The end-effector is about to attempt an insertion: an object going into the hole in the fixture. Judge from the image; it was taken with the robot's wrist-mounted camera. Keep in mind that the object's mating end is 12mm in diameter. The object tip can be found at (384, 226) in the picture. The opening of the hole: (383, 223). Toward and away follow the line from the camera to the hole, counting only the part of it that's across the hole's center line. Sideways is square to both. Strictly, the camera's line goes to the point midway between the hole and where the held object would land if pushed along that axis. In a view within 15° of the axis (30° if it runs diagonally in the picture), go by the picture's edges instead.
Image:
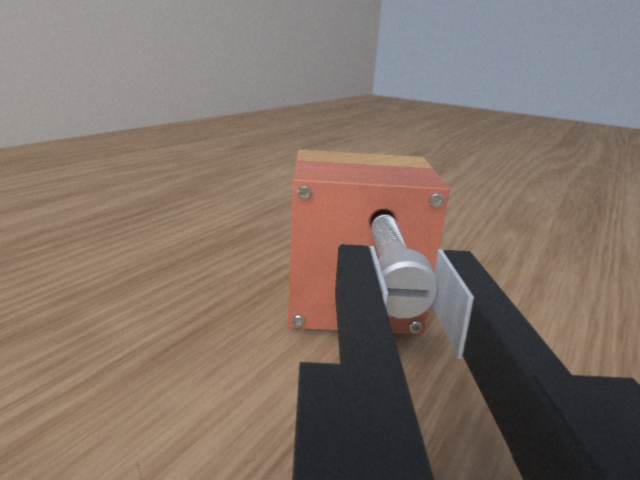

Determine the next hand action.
It's lined up and straight, so push it straight in.
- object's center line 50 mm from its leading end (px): (401, 279)
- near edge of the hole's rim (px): (379, 211)
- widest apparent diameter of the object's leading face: 25 px
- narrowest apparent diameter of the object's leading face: 23 px
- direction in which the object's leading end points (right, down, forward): [0.00, -0.41, 0.91]
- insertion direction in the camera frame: [0.00, -0.40, 0.92]
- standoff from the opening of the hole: 4.2 mm
